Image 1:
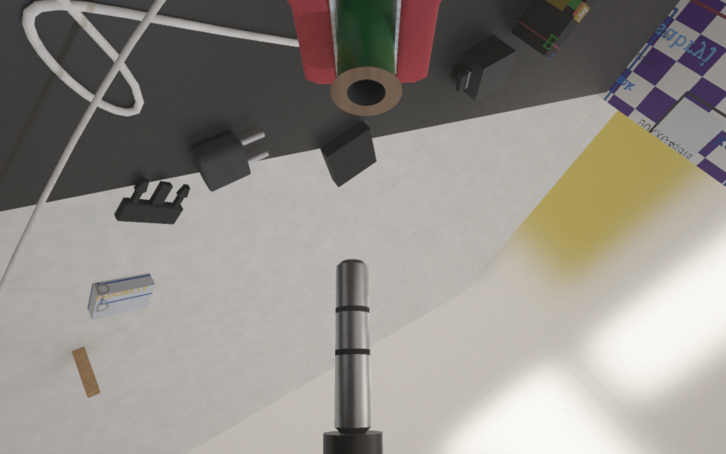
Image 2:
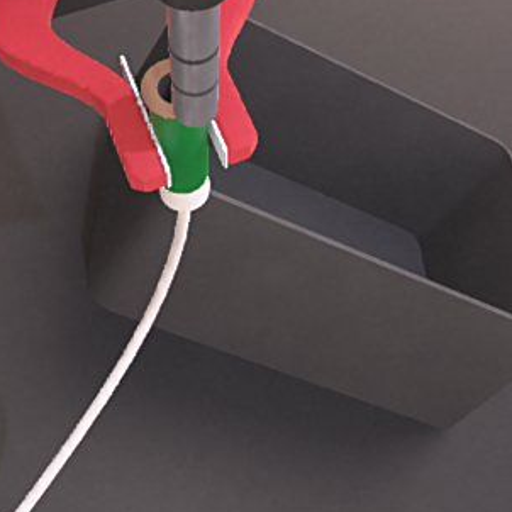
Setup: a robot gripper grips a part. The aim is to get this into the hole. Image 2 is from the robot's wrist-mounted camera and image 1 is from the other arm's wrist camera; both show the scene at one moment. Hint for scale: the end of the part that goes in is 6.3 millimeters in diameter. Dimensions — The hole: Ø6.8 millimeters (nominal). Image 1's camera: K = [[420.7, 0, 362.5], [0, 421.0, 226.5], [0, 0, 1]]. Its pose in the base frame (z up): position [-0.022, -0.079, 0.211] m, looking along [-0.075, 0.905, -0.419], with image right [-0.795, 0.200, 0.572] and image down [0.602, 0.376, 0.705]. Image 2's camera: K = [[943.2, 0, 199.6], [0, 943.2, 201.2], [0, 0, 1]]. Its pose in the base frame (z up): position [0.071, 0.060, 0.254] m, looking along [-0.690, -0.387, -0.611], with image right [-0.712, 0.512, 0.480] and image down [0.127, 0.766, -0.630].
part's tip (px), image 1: x=352, y=262
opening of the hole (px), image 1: x=366, y=93
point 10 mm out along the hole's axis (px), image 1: x=366, y=141
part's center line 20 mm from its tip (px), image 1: x=352, y=370
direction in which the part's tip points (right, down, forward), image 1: [-0.01, -0.93, 0.37]
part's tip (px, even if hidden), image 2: x=195, y=111
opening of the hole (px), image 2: x=176, y=87
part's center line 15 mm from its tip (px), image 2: x=194, y=50
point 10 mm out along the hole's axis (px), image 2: x=174, y=54
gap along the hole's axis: 24.4 mm
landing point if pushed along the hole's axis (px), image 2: x=199, y=189
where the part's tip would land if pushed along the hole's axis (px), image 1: x=352, y=155
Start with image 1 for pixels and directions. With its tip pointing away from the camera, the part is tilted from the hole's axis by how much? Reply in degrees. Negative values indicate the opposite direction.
-1
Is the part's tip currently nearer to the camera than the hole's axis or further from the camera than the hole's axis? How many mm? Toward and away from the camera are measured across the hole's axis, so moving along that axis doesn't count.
20.0 mm further
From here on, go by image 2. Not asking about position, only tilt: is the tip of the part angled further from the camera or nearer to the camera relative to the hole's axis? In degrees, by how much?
1 degree further
